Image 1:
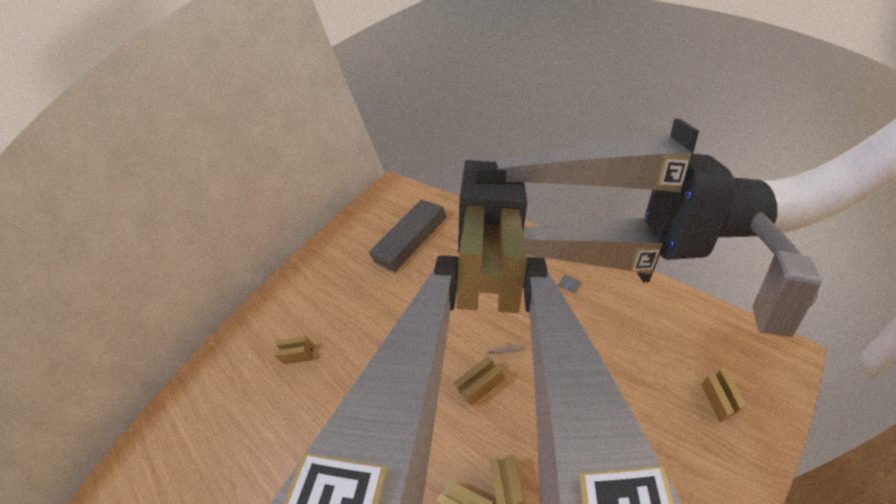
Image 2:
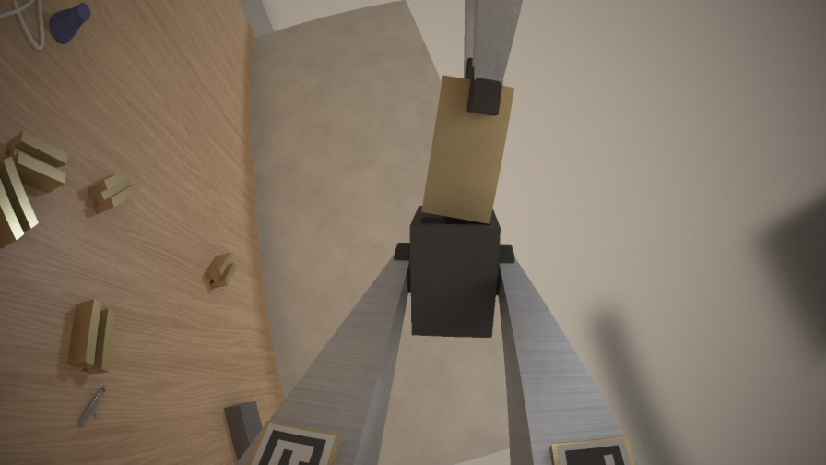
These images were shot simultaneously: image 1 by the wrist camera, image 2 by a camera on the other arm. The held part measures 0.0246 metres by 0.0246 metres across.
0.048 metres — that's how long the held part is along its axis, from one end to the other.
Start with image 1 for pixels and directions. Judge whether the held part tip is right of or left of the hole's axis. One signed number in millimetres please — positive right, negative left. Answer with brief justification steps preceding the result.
Tip at [491, 231], hole at [491, 228]
Gap along the axis ≈ 2.2 mm
Pushed straight in, it lands at [491, 228]
Its miss has a component of 0.1 px right
Scale that way ≈ 2.06 px/mm
Offset = 0.1 / 2.06 = 0.0 mm
So: 0.0
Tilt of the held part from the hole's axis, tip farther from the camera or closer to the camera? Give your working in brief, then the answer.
Tip at [491, 231]
30 mm back along its center line: [490, 260]
If it were straight, that would be at [490, 270]
The difference has a component of 9.0 px closer to the camera
At about 1.88 px/mm, that's 9.0 / 1.88 = 4.8 mm
Its rear end leans asin(4.8 / 30) = 9° that way, so its tip points farther from the camera
So: Farther
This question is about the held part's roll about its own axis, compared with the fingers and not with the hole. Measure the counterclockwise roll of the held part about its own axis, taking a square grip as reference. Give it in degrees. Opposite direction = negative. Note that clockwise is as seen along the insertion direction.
-4
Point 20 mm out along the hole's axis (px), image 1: [490, 253]
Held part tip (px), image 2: [455, 210]
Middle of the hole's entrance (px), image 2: [455, 215]
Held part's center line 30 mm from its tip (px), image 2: [469, 133]
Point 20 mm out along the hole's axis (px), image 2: [456, 164]
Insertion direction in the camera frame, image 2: [0.01, 0.96, 0.30]
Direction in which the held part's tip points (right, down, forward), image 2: [-0.15, 0.94, 0.30]
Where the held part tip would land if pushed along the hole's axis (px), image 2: [455, 215]
